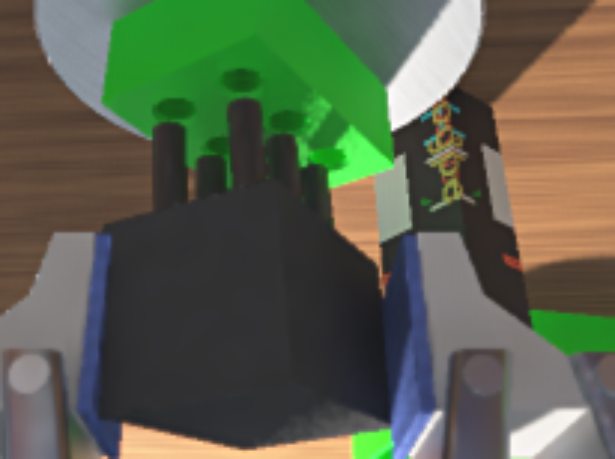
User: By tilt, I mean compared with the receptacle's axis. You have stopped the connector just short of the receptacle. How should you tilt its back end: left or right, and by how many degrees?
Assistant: Left, 4°

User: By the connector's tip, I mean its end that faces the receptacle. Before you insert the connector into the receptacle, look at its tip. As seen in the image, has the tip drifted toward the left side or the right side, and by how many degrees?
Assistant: The left side, 4 degrees

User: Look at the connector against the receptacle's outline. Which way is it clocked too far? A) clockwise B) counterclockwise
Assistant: A

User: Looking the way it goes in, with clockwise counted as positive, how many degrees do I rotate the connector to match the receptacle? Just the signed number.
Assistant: -8

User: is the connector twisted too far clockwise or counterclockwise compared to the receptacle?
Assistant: clockwise

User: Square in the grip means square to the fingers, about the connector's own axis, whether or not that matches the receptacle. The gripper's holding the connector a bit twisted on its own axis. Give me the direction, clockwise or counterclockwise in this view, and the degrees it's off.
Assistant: Counterclockwise, 26°

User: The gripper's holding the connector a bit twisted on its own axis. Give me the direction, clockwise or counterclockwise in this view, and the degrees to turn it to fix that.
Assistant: Clockwise, 26°

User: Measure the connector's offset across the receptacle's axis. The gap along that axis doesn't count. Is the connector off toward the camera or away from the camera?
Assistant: toward the camera

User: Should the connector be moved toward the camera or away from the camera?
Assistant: away from the camera

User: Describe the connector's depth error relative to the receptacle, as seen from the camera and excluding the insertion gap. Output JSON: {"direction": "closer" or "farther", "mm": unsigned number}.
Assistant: {"direction": "closer", "mm": 2.0}

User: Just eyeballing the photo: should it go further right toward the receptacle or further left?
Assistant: It should go further right.

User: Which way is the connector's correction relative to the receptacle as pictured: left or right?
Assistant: Right

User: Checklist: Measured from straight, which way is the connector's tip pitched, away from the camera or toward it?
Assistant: The tip is pitched 6° toward the camera.

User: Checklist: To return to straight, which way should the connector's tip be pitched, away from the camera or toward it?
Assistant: The tip should be pitched 6° away from the camera.

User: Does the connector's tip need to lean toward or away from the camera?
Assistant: It needs to lean away from the camera.
